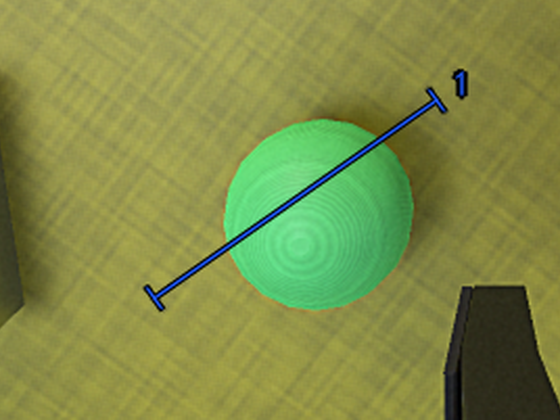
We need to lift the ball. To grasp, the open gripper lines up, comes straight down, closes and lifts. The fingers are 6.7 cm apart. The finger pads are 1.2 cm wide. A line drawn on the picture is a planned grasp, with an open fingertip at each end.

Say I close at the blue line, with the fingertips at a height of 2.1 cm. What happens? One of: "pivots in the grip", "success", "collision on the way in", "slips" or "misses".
success
